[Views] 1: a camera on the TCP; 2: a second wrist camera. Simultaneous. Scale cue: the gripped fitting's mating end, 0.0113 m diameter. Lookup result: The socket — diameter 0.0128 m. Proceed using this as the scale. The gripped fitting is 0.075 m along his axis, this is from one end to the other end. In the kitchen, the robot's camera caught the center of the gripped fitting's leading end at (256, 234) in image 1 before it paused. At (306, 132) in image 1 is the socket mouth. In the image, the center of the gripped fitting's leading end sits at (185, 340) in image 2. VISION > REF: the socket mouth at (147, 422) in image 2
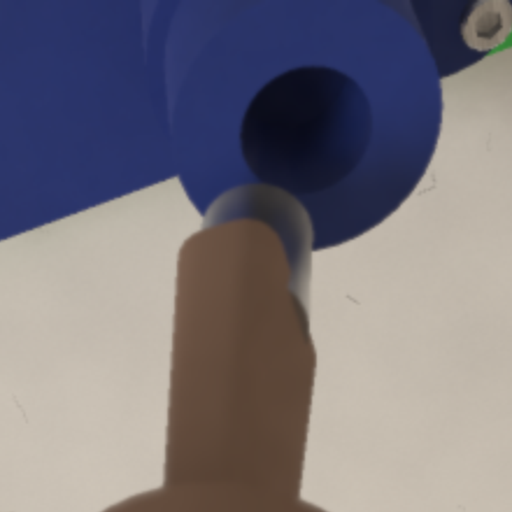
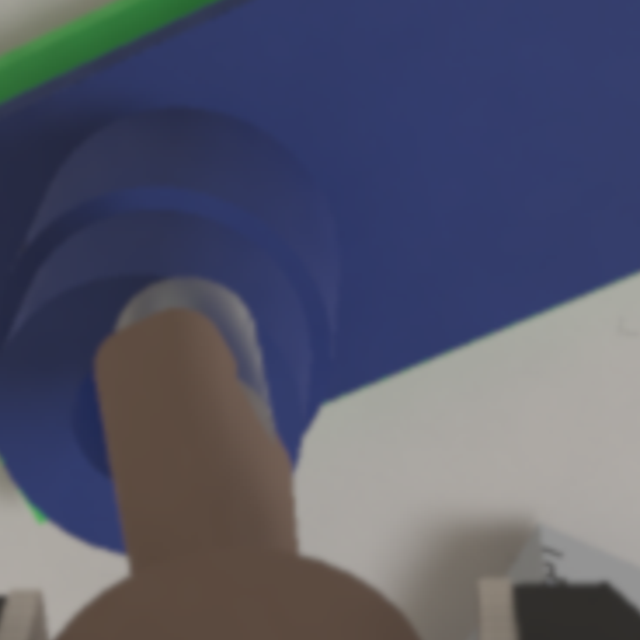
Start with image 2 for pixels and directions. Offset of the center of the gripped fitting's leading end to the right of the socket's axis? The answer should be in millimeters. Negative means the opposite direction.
1.5
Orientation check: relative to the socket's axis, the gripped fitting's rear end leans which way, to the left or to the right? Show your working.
Tip at (185, 340)
30 mm back along its center line: (209, 530)
If it were straight, that would be at (144, 522)
The difference has a component of 66.1 px to the right
At about 15.02 px/mm, that's 66.1 / 15.02 = 4.4 mm
Its rear end leans asin(4.4 / 30) = 8° that way, so its tip points to the left
So: right
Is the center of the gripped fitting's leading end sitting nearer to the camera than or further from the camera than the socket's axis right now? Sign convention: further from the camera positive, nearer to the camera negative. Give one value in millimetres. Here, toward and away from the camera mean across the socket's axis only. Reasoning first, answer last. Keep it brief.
Image 2: tip at (185, 340), socket at (147, 422)
Image 1: tip at (256, 234), socket at (306, 132)
Let g be the gap along the axis, d the offset away from image 2's camera, and s the offset to the right in image 2
s ≈ 1.5 mm
In image 2 it looks -7.1 mm out along the axis: 0.45 g + 0.89 d - 0.01 s = -7.1
In image 1 it looks 7.6 mm out along the axis: 0.47 g - 0.69 d - 0.54 s = 7.6
Solving: g = 3.6 mm, d = -9.8 mm
So: -9.8
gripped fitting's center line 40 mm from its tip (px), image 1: (231, 497)
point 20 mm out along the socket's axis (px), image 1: (334, 247)
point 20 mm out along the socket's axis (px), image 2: (118, 539)
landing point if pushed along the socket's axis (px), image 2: (189, 323)
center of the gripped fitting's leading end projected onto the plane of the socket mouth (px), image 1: (253, 215)
